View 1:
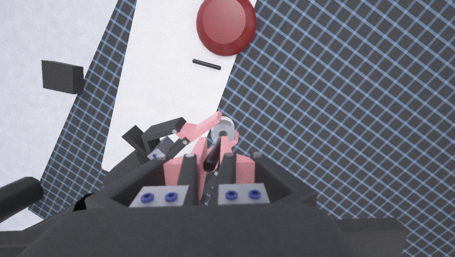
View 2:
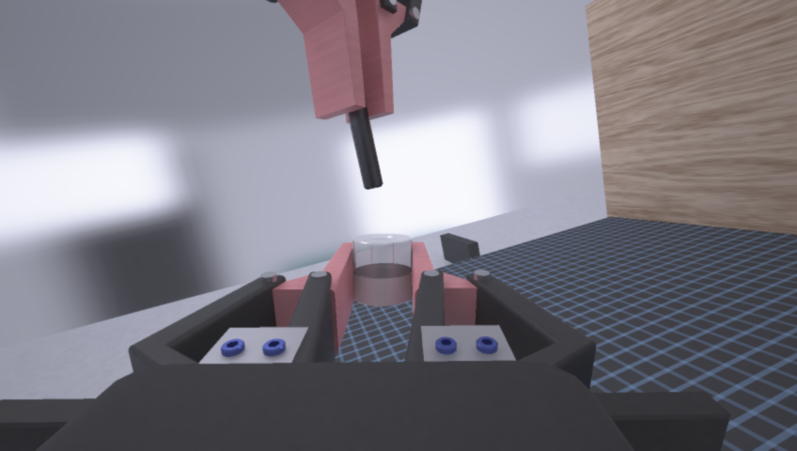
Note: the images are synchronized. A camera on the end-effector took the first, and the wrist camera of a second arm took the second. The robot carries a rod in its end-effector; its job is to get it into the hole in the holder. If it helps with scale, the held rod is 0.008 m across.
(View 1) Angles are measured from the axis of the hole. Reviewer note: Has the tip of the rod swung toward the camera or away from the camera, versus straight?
The tip has swung 8° away from the camera.
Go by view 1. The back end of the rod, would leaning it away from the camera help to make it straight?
Yes
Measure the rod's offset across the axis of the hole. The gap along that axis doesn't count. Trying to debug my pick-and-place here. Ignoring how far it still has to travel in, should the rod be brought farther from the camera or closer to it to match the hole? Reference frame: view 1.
Farther
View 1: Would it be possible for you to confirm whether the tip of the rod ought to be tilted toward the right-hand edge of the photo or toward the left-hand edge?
It ought to be tilted toward the left-hand edge.
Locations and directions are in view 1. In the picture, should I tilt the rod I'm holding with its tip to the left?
Yes
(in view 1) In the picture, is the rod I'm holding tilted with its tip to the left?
No
